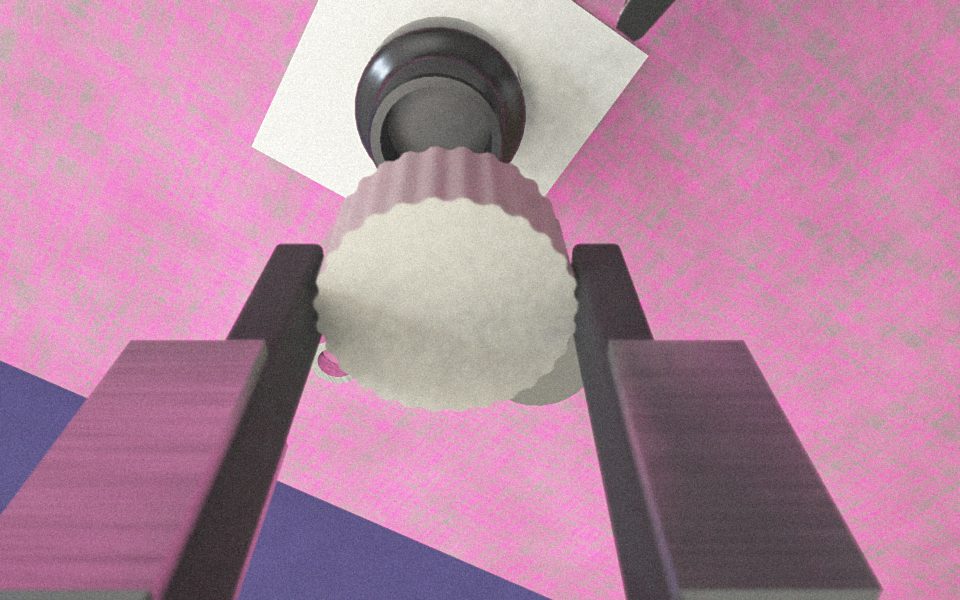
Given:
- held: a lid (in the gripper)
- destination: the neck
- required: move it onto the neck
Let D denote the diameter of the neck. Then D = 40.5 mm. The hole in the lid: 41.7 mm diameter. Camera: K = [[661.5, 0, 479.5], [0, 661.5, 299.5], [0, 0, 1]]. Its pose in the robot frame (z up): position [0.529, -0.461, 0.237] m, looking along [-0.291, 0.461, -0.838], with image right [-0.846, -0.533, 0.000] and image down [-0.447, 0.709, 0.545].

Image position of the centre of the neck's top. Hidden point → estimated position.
(436, 143)
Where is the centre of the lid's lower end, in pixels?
(448, 255)
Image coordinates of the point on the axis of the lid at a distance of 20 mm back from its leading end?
(447, 311)
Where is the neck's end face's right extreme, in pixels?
(500, 152)
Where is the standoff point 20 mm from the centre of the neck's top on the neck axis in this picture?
(432, 169)
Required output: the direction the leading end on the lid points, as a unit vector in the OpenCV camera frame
[-0.03, -0.57, 0.82]
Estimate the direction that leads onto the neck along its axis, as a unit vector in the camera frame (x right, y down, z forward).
[0.00, -0.55, 0.84]
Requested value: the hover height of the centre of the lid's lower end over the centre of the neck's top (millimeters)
69 mm
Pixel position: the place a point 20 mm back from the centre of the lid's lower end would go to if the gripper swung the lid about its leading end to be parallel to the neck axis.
(444, 308)
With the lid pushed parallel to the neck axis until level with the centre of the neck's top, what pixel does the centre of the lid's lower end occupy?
(457, 140)
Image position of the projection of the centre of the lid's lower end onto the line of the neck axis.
(417, 259)
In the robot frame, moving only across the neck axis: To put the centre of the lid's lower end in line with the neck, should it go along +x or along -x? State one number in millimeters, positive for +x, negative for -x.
5
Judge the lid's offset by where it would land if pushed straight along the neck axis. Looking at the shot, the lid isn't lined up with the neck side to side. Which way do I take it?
Left
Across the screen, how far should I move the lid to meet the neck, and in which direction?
6 mm to the left
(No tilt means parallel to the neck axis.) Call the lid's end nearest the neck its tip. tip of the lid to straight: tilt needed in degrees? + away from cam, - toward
+2°
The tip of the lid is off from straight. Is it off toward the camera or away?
toward
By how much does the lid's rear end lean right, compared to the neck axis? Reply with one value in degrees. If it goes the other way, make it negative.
2
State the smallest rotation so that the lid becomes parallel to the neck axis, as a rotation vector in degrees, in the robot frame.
[1, 2, 0]
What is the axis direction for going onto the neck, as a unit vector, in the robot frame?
[0.00, 0.00, -1.00]
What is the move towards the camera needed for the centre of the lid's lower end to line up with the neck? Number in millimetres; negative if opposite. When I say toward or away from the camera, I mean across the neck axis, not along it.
-2
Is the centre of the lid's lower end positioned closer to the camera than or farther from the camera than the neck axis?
closer
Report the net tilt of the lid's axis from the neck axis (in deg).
2 degrees
